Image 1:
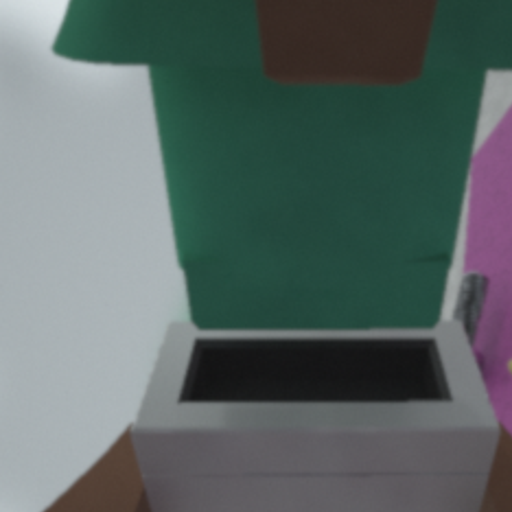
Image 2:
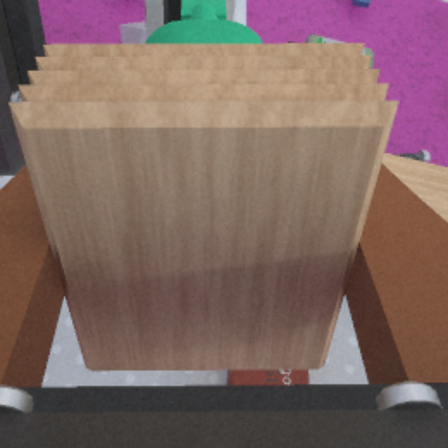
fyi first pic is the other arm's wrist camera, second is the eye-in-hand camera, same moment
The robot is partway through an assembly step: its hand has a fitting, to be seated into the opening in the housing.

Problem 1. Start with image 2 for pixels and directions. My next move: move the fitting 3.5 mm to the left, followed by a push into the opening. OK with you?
Yes. It's already straight, so go ahead.
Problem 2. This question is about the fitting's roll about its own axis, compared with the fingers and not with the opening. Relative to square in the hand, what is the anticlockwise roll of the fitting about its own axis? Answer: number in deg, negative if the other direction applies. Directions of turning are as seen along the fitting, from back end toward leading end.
0.0
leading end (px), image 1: (315, 308)
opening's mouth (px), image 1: (315, 368)
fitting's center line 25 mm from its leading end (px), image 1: (318, 105)
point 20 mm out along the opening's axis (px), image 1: (314, 227)
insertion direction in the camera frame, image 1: [0.00, 0.78, 0.62]
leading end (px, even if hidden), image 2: (203, 53)
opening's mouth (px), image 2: (190, 40)
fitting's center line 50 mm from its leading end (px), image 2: (204, 204)
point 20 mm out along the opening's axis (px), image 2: (190, 80)
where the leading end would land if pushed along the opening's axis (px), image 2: (203, 40)
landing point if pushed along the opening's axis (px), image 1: (315, 352)
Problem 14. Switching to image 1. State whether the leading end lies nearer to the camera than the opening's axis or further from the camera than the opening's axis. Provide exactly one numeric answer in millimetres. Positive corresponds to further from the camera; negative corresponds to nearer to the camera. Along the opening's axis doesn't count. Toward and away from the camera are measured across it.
3.5
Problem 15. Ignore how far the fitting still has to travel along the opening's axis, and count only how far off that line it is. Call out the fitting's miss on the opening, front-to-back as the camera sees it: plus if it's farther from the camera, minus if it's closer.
+3.5 mm
